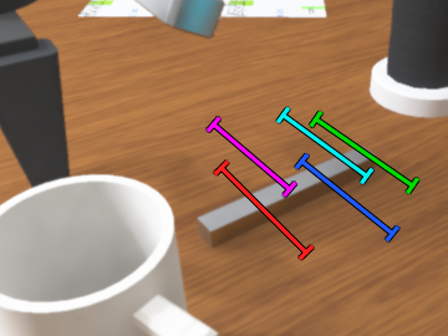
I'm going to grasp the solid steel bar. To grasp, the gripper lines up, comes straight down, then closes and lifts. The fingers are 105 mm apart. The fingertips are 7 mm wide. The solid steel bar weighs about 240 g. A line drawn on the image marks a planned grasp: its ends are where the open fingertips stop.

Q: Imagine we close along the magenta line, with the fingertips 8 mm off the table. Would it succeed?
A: No
